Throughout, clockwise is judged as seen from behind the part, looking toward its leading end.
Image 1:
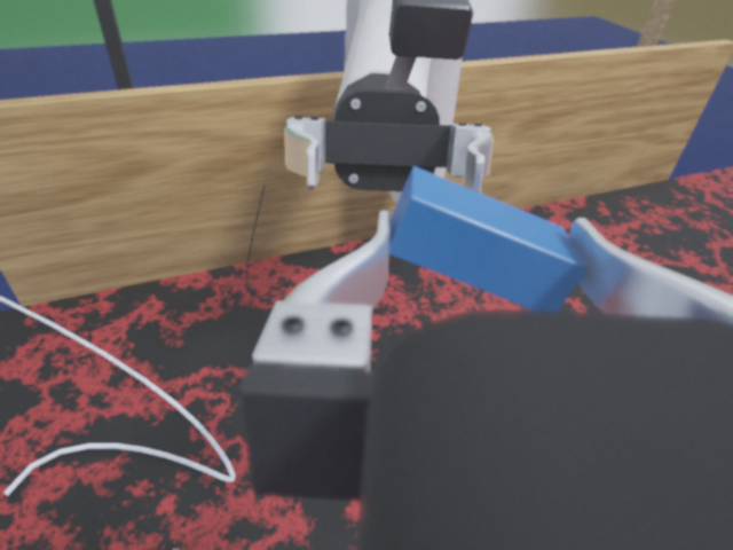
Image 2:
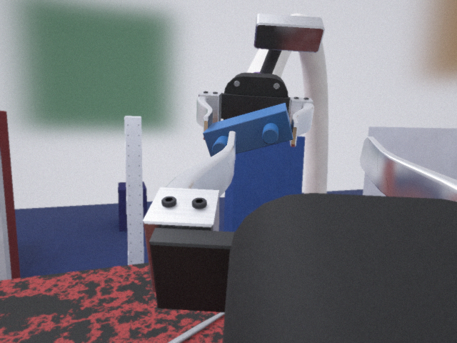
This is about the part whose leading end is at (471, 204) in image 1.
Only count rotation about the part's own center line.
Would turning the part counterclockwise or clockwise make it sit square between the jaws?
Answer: Counterclockwise
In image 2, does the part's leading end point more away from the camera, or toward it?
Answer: Toward
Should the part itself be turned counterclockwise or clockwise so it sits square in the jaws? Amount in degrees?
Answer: 20° counterclockwise
